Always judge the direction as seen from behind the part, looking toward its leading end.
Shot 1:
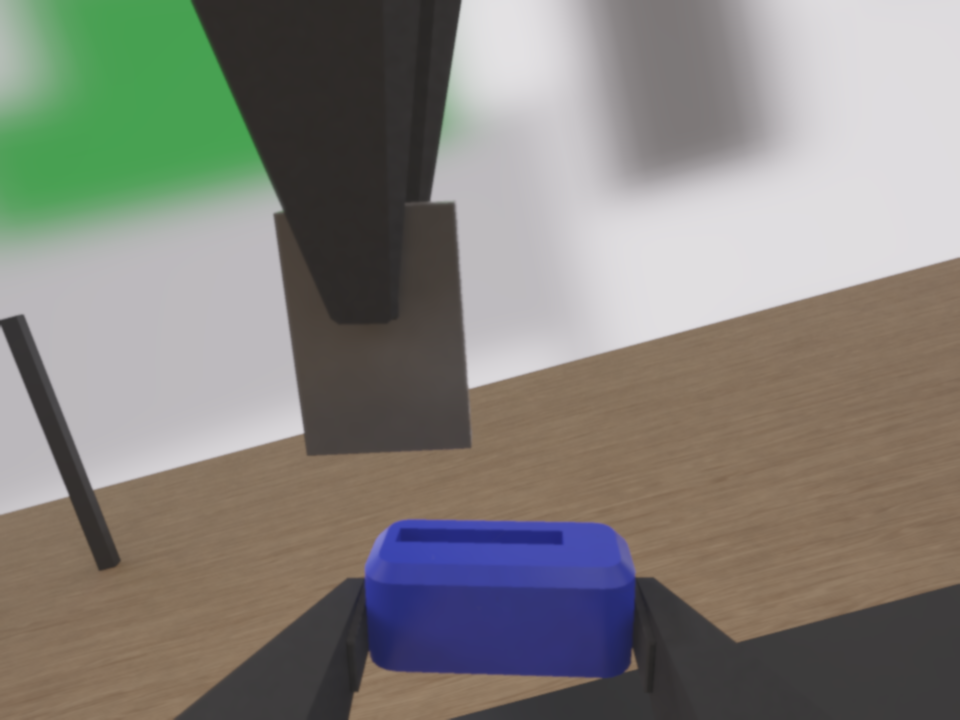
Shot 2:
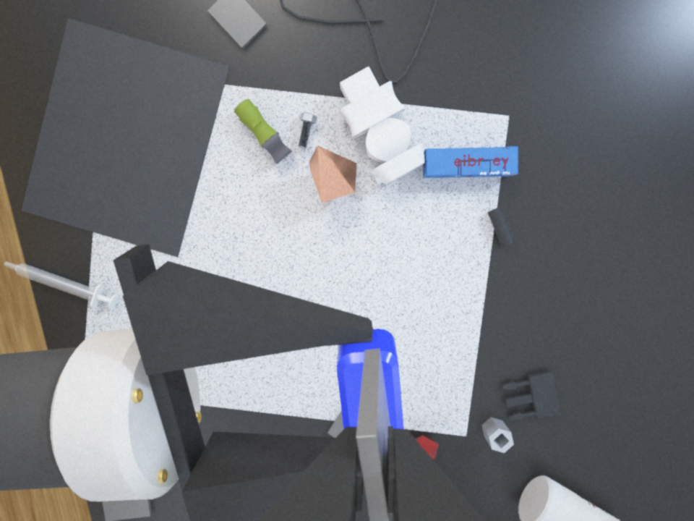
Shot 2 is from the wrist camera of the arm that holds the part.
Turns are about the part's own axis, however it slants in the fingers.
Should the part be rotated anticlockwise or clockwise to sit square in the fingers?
clockwise

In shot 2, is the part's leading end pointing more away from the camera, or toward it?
away

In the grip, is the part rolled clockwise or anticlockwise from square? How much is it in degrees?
8 degrees anticlockwise
